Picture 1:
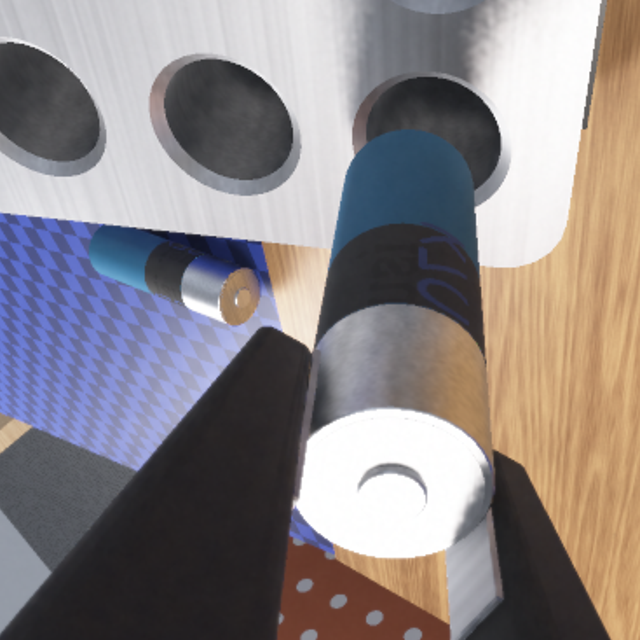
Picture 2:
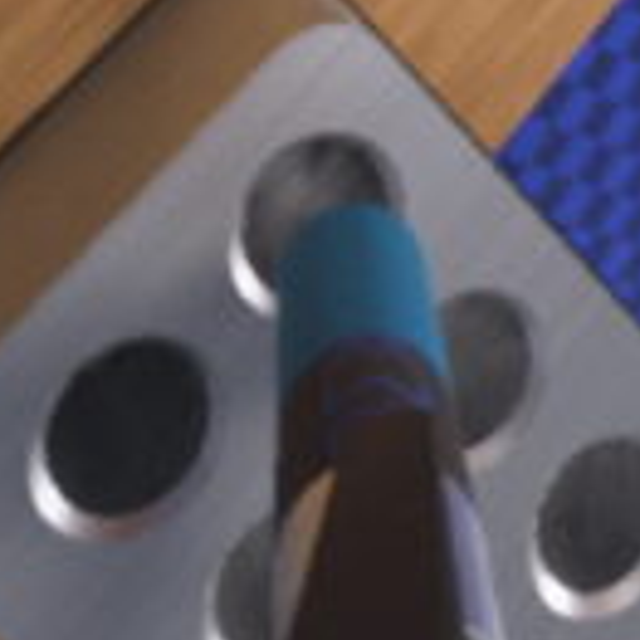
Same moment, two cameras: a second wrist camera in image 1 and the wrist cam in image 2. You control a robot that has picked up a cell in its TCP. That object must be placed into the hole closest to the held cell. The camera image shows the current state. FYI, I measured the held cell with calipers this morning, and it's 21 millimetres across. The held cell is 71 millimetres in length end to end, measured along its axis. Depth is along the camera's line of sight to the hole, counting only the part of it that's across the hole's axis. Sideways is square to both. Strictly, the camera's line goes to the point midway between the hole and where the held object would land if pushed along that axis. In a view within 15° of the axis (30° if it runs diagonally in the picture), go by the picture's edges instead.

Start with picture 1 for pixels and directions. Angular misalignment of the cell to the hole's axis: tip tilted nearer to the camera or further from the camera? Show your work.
If it were straight, the cell would be seen about 38° from end-on
It's seen about 25° from end-on
Its rear end leans 38 - 25 = 13° nearer to the camera, so its tip points further from the camera
So: further

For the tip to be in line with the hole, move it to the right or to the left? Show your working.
Tip at (408, 193), hole at (430, 148)
Gap along the axis ≈ 12.9 mm
Pushed straight in, it lands at (422, 147)
Its miss has a component of 8.3 px to the left
Scale that way ≈ 5.91 px/mm
Offset = 8.3 / 5.91 = 1.4 mm
So: right

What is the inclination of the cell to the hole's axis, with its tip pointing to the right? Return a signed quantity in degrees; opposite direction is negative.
-6
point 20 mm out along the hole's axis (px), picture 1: (409, 222)
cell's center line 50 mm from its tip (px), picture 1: (398, 375)
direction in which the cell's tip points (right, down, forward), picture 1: [0.03, -0.65, 0.76]
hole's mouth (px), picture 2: (320, 226)
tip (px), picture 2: (352, 277)
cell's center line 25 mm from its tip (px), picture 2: (363, 393)
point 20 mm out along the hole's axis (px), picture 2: (362, 297)
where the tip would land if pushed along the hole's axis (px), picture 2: (325, 233)
